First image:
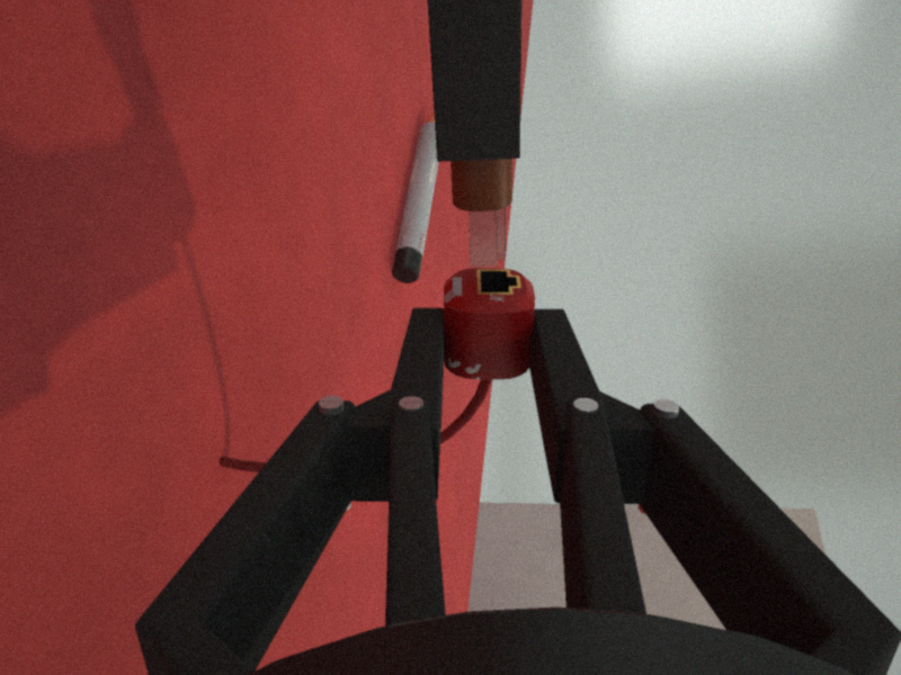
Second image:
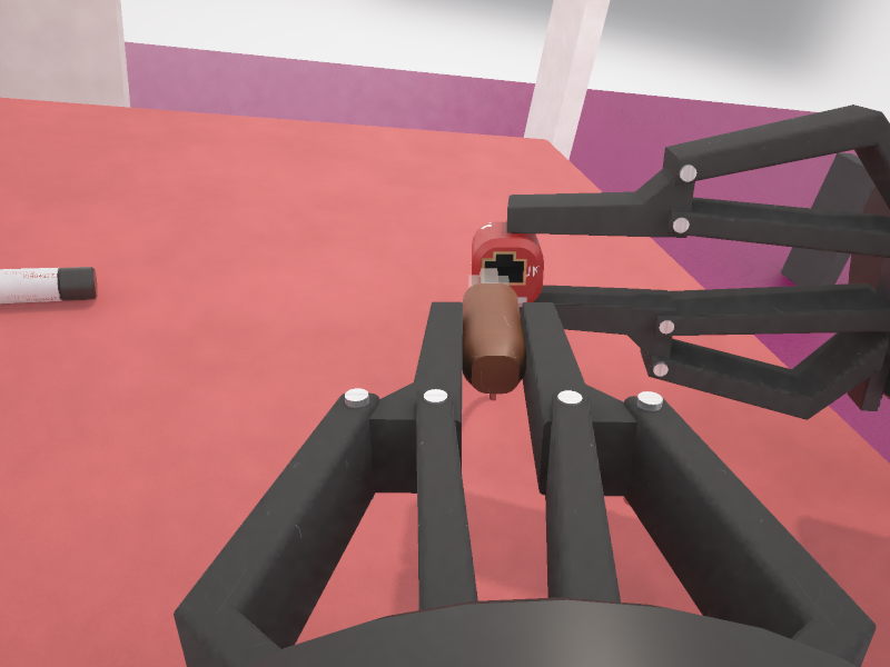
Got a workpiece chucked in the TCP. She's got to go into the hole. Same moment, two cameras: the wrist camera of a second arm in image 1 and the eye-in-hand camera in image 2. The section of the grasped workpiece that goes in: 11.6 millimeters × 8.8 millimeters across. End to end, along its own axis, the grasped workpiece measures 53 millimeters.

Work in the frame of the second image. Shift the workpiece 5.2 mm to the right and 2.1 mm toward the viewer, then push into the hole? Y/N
No. Swing the workpiece's back end 3° toward the viewer, pivoting on its tip. Then make that move, and push it straight in.
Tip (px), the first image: (483, 256)
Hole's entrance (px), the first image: (494, 281)
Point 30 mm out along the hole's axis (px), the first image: (499, 163)
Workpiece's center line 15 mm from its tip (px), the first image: (482, 200)
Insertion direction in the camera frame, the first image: [0.00, 0.85, 0.52]
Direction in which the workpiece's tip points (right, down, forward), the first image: [0.05, 0.85, 0.53]
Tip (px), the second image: (488, 285)
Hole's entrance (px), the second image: (504, 271)
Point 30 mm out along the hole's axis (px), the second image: (509, 309)
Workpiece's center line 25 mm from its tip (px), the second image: (491, 321)
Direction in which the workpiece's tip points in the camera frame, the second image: [0.03, -0.45, 0.89]
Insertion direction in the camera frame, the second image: [0.03, -0.41, 0.91]
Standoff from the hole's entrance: 4.5 mm
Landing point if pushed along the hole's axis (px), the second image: (487, 280)
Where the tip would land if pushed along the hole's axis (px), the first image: (482, 272)
